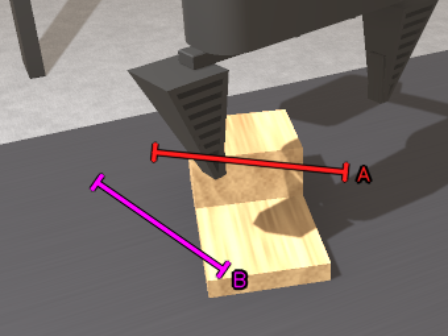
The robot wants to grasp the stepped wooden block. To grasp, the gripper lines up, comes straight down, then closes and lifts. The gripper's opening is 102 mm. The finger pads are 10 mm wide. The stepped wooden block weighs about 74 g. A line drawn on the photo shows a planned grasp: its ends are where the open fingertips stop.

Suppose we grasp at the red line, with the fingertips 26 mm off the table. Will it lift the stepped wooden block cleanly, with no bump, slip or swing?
Yes
